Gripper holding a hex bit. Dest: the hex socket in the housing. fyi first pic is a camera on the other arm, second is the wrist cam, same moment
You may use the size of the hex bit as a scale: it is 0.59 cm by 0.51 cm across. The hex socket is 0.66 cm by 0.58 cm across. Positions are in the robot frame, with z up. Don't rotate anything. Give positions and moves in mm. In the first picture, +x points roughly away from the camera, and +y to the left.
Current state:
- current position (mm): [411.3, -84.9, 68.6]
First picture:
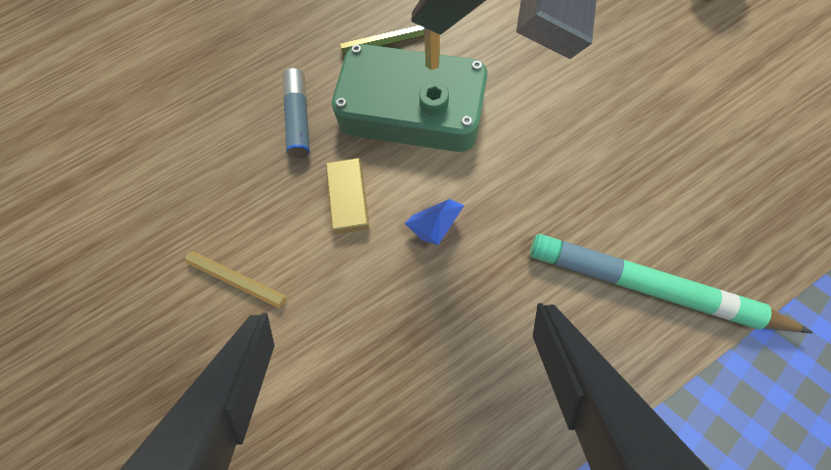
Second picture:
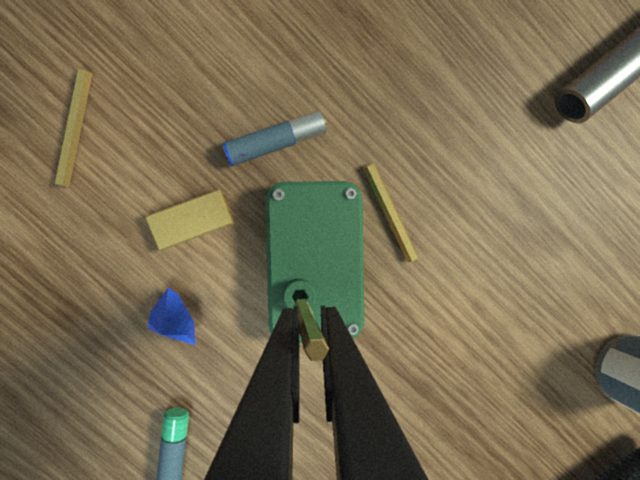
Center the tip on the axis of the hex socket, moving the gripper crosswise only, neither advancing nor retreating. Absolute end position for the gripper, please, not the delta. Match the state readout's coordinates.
[411.7, -85.5, 68.6]

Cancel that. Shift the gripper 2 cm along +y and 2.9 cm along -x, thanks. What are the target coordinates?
[382.3, -64.9, 68.6]
